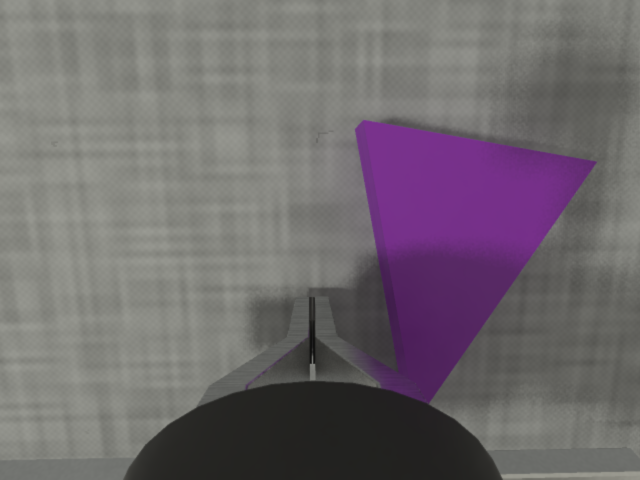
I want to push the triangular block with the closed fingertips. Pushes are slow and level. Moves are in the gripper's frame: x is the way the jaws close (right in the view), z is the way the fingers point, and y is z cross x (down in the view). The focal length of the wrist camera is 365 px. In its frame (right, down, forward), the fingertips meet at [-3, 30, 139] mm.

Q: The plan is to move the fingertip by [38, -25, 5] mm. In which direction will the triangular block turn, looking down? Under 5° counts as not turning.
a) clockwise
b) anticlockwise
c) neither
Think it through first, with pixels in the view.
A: The push goes from [312, 317] to [413, 250].
In the view, it goes mostly right.
The center of mass is at [445, 237]. Projected to the push's height, it's at [440, 235].
The push's line passes through the center of mass.
Pushing right, through the center of mass, slides it with almost no turn.
Answer: c
